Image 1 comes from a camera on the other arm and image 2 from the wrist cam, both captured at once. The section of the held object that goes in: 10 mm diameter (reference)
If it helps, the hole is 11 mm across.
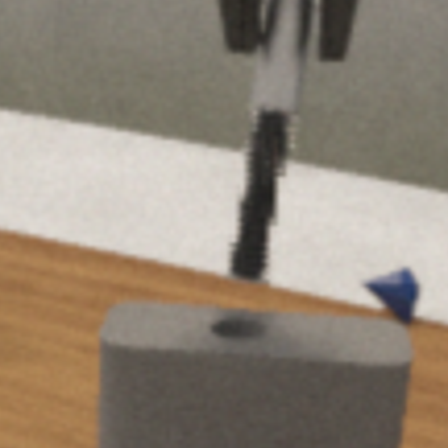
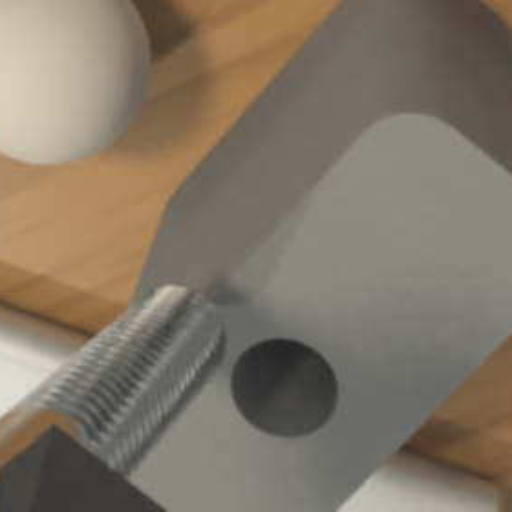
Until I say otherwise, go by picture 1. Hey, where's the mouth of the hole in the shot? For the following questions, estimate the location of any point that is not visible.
[239, 329]
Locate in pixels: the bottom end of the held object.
[245, 281]
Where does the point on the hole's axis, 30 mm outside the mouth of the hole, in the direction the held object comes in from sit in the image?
[248, 176]
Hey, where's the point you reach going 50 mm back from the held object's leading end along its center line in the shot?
[286, 35]
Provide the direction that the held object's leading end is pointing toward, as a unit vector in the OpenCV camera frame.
[-0.16, 0.98, 0.12]
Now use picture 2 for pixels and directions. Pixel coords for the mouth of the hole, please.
[284, 388]
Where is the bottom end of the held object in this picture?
[179, 334]
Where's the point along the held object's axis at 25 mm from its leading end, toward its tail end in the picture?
[86, 428]
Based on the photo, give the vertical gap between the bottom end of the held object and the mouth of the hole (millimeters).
5.4 mm
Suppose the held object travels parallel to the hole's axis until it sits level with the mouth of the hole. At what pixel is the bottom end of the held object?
[187, 305]
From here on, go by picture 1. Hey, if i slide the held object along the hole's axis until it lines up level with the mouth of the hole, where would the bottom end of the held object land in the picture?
[244, 306]
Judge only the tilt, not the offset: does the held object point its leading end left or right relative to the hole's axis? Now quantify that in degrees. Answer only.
left, 6°
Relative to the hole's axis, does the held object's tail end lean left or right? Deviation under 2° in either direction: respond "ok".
right
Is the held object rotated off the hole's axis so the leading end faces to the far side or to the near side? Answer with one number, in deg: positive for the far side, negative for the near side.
-15
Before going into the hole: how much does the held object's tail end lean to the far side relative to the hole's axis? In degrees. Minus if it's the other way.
15
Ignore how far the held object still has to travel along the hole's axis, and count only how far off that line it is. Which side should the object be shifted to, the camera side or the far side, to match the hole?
The camera side, 12.8 mm.
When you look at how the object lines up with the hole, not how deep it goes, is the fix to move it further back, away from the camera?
No
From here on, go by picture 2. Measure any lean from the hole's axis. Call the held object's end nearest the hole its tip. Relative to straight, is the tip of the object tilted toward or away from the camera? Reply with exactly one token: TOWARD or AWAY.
AWAY
